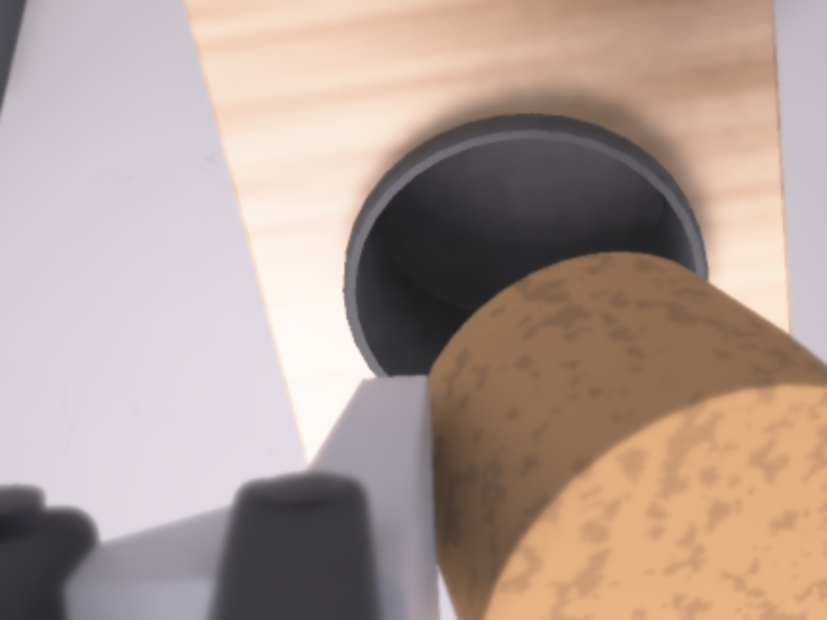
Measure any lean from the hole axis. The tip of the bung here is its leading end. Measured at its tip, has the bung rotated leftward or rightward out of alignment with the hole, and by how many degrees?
Leftward, 19°
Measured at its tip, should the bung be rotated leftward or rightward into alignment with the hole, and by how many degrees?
Rightward, 19°
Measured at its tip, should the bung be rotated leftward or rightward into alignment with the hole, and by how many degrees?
Rightward, 19°
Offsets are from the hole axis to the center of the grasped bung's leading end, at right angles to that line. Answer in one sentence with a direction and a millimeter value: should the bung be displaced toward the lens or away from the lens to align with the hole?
It should be displaced 3 mm away from the lens.
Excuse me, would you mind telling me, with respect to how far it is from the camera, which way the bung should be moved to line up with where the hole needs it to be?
Farther from the camera
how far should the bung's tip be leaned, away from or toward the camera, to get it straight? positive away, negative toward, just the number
+3°
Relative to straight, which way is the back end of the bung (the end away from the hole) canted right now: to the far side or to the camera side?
Far side
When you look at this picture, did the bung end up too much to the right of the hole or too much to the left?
right
